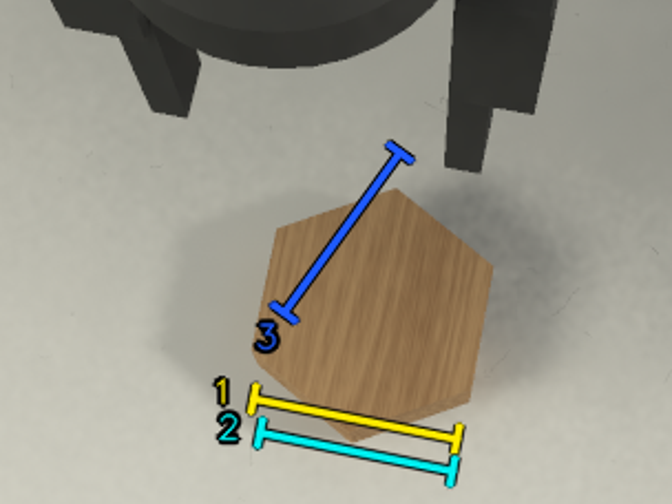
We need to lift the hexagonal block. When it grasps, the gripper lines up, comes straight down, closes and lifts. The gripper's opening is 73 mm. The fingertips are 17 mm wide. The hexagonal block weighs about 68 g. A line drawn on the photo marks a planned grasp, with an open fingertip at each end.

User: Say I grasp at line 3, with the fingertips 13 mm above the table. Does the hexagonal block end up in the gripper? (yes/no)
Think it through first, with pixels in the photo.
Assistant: Open fingertips: (284, 312) and (399, 152)
Way in: a finger hits the hexagonal block at (263, 300).
Answer: no
